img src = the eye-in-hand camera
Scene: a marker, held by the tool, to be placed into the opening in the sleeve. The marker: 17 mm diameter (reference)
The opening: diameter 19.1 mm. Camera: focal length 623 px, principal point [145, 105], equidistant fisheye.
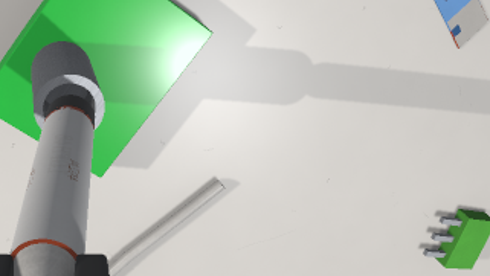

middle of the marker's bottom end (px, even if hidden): [70, 116]
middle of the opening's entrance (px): [69, 108]
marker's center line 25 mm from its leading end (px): [65, 147]
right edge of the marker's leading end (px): [91, 113]
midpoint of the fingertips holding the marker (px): [45, 274]
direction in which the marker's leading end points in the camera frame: [-0.04, -0.37, 0.93]
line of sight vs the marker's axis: 23°
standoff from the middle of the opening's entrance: 7.9 mm
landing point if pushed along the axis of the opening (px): [69, 108]
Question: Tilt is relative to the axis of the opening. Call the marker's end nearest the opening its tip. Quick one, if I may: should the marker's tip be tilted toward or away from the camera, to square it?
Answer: Toward
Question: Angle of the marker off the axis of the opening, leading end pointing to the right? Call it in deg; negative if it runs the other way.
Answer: 8
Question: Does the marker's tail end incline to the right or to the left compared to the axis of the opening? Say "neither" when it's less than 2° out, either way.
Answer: left
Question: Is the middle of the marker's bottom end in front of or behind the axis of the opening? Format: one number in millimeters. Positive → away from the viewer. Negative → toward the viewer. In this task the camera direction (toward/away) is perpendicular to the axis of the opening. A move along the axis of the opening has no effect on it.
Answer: -0.1
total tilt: 9°
